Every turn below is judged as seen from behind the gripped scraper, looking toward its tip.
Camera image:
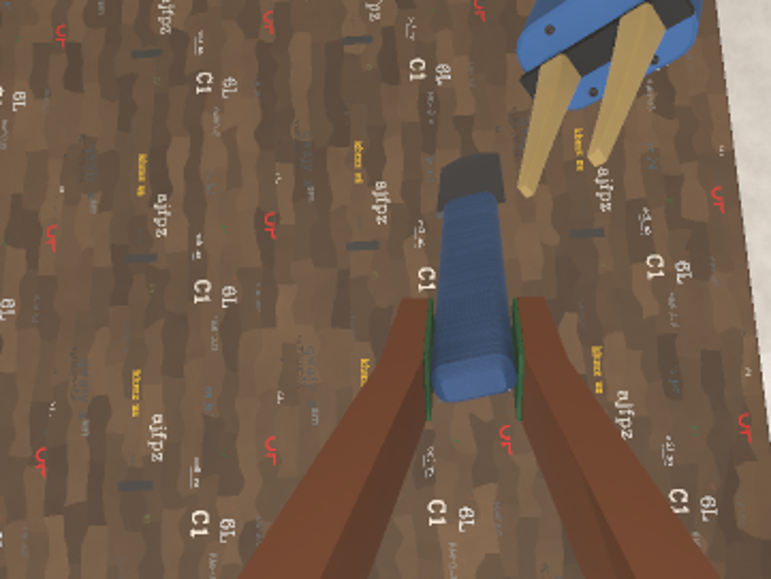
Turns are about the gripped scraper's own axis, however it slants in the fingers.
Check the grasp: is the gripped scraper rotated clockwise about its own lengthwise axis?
no
